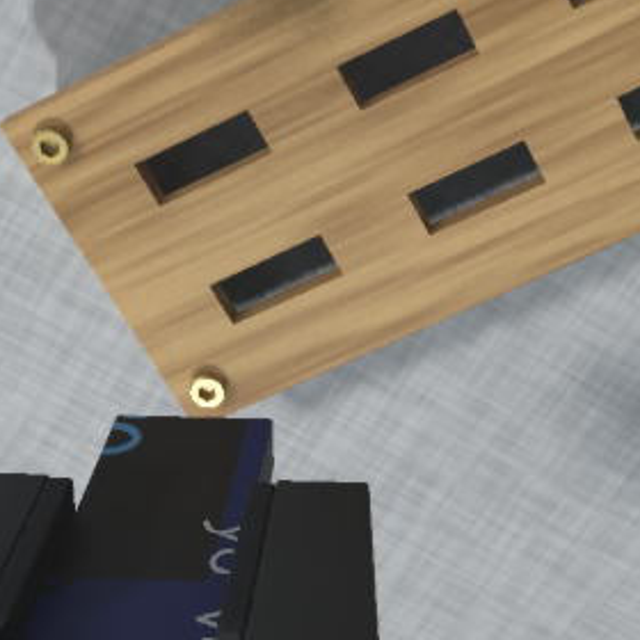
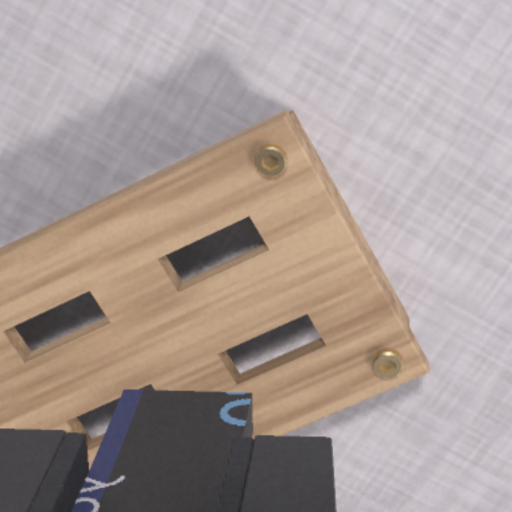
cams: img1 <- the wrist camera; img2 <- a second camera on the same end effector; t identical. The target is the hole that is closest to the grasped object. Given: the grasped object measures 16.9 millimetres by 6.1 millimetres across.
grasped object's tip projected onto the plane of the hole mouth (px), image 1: [251, 267]
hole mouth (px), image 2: [213, 254]
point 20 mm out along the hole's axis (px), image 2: [191, 314]
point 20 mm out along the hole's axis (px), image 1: [256, 353]
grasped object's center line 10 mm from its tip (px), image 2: [174, 457]
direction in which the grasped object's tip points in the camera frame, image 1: [0.02, -0.32, 0.95]
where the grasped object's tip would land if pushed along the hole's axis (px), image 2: [234, 265]
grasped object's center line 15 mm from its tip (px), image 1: [168, 528]
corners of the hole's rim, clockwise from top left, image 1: [208, 285], [319, 234], [343, 275], [233, 325]
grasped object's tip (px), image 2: [189, 410]
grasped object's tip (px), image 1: [196, 440]
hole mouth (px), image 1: [276, 280]

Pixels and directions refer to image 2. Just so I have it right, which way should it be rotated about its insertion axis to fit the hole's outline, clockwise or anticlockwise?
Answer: Anticlockwise
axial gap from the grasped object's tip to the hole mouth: 42 mm

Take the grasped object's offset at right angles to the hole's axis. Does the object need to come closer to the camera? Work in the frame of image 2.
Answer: Yes.

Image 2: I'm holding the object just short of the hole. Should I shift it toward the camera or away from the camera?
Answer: I should shift it toward the camera.

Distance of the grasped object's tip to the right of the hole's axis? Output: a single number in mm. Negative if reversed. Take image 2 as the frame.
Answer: +4

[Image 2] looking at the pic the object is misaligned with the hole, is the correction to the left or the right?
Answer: to the left

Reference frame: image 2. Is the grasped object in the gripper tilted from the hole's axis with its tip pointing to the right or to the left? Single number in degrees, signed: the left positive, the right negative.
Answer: 0.0

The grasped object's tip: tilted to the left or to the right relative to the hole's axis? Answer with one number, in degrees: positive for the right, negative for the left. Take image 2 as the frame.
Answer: 0.0
